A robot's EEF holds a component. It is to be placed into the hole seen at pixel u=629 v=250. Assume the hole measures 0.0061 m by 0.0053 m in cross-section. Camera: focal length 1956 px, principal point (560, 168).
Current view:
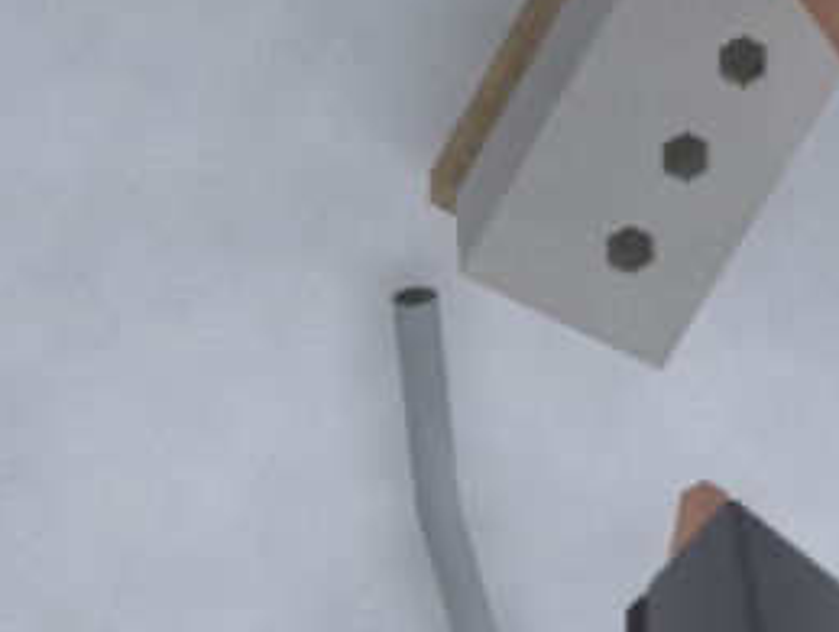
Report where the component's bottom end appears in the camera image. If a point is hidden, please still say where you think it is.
(705, 505)
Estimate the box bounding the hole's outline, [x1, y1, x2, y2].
[607, 227, 652, 273]
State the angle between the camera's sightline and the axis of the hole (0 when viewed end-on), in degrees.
23°
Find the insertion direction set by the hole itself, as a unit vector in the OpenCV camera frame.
[-0.07, -0.34, 0.94]
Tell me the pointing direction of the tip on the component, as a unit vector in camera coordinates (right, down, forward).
[0.12, -0.16, 0.98]
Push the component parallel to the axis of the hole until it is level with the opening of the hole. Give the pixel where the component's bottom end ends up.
(645, 290)
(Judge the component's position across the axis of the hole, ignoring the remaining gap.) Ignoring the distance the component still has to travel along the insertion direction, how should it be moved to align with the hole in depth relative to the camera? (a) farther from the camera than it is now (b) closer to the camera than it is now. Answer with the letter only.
b
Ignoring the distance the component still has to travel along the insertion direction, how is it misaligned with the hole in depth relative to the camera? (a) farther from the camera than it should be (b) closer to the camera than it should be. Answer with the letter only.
a
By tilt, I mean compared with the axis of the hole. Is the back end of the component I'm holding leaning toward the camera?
Yes.
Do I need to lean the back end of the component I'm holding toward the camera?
No.
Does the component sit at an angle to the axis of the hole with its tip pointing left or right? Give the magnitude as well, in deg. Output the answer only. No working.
right, 8°
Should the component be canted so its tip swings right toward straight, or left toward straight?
Left
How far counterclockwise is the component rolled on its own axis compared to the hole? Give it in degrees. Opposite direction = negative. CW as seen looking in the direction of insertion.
1
